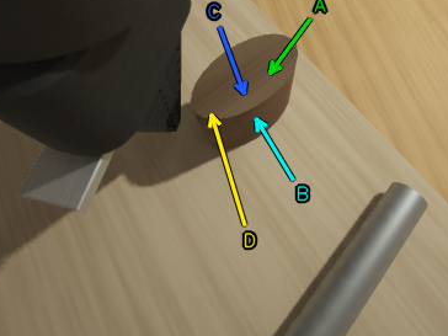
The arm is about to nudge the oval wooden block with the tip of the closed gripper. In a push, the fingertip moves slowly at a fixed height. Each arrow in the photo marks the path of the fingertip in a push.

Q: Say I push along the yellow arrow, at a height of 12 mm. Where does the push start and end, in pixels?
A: From (244, 224) to (211, 115)

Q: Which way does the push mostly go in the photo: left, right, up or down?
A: up

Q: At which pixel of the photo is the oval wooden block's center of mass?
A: (247, 94)

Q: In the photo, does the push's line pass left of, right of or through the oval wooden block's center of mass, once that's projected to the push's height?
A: Left of it

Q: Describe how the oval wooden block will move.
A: It slides, and turns clockwise by about 50° (seen from above).
